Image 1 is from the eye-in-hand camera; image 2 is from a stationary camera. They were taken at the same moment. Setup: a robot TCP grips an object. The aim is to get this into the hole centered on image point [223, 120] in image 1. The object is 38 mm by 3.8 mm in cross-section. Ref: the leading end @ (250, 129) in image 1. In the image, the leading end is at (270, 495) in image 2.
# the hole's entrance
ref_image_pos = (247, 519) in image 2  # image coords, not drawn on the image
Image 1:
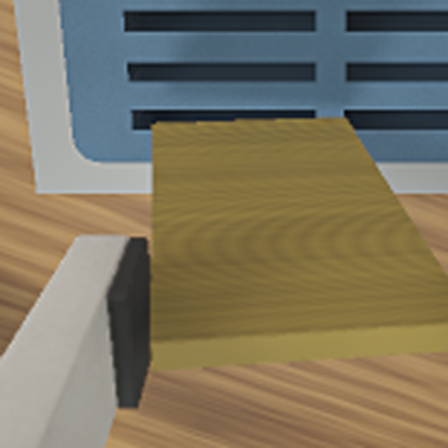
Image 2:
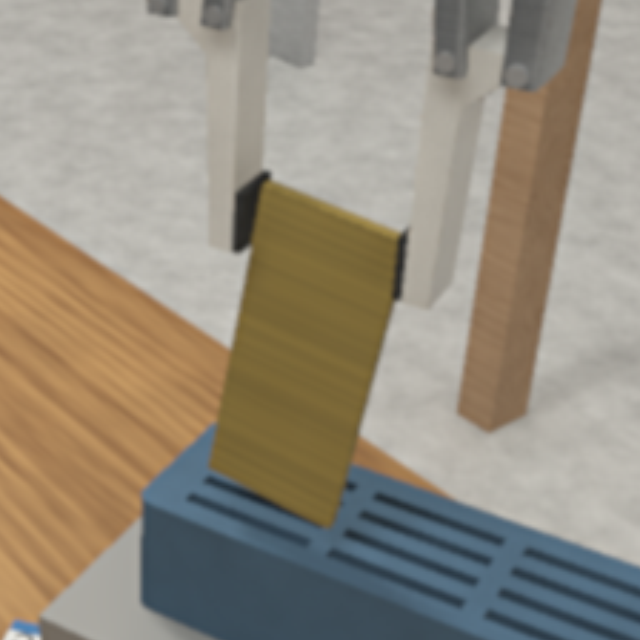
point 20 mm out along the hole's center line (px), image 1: (216, 147)
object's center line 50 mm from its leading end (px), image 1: (278, 220)
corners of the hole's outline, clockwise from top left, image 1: (130, 110), (316, 110), (316, 130), (132, 130)
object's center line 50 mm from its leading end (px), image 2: (304, 348)
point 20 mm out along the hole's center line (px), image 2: (251, 460)
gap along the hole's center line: 10 mm
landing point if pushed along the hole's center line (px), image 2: (267, 525)
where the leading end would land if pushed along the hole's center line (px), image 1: (252, 116)
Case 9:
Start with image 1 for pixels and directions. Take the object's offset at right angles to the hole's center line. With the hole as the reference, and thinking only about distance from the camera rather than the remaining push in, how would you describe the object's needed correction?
Further from the camera
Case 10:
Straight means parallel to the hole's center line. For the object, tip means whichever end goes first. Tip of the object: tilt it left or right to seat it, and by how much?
Right by 7.8°
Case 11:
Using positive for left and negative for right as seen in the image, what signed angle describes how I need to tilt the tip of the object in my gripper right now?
-7.8°
